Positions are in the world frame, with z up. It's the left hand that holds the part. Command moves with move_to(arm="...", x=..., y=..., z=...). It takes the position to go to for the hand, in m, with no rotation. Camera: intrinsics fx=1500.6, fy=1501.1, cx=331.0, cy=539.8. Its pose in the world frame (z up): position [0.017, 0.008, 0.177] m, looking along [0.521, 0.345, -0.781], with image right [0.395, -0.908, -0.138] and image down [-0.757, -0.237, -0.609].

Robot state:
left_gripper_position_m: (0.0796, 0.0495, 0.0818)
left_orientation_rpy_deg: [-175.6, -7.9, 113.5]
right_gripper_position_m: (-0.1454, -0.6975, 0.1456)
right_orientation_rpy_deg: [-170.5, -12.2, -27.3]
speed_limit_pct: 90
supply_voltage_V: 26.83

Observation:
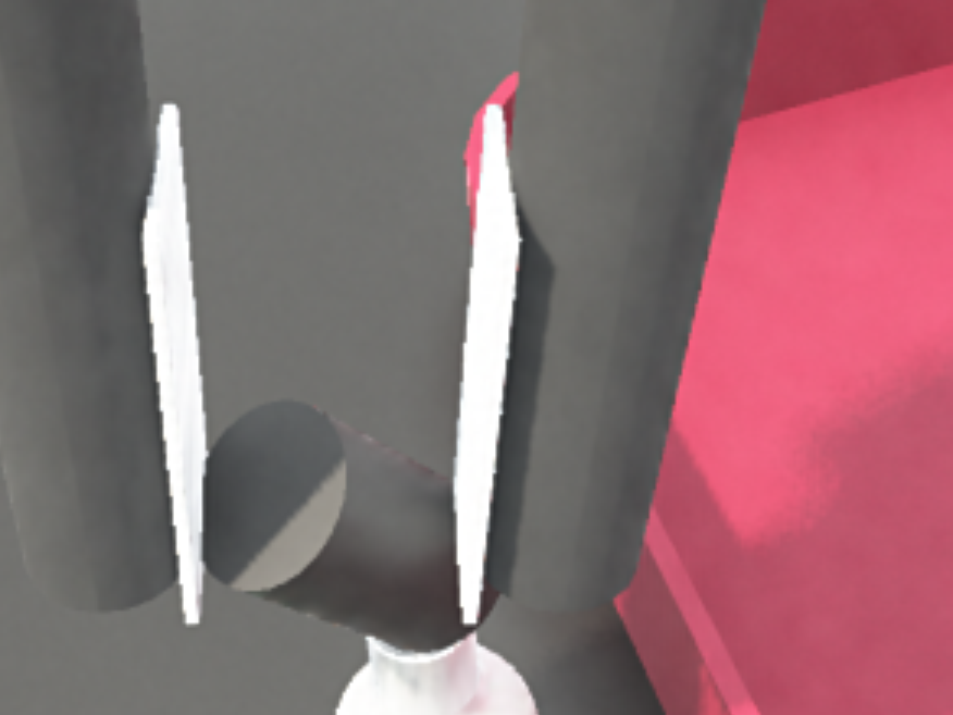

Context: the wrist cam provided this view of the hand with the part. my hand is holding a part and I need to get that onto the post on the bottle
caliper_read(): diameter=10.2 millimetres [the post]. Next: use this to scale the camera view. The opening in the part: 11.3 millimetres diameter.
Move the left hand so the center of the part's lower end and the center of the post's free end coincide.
move_to(arm="left", x=0.0782, y=0.0512, z=0.0760)

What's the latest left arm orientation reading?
[-175.6, -7.9, 113.5]
